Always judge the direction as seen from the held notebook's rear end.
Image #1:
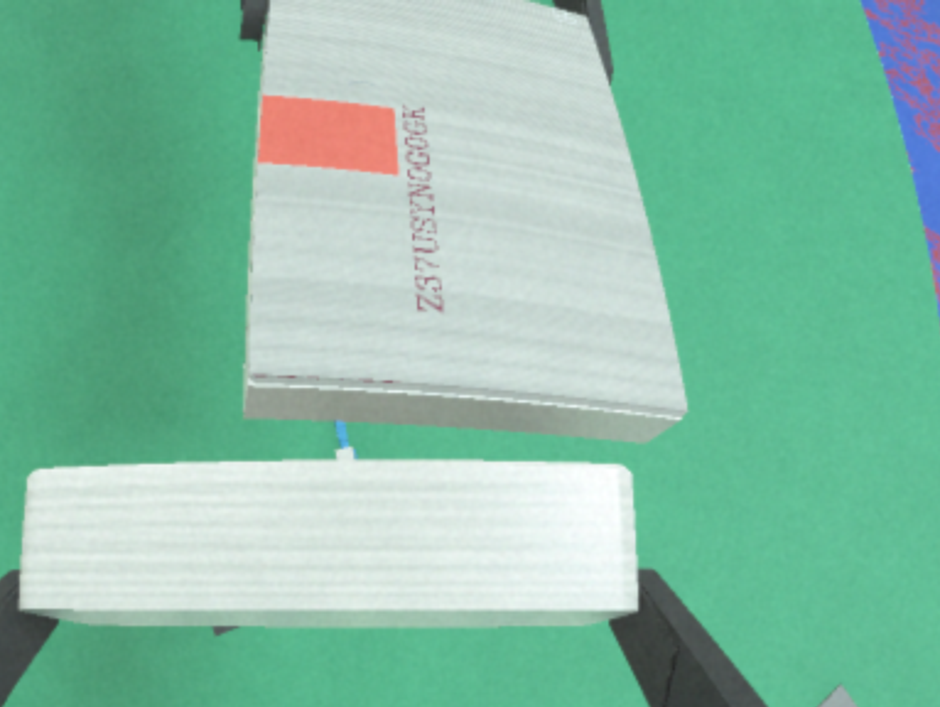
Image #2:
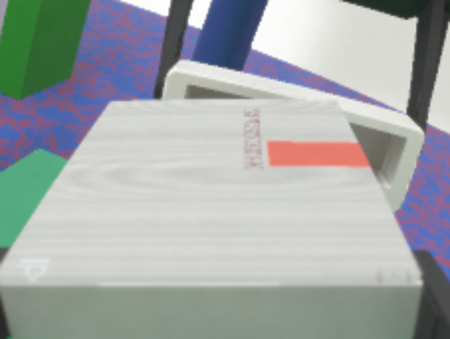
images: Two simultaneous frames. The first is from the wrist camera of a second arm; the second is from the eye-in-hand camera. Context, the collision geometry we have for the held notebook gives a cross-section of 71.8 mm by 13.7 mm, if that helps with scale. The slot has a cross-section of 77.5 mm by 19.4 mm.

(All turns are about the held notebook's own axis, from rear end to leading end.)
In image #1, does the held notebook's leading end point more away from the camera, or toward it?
toward
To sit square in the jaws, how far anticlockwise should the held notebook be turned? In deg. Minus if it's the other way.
0
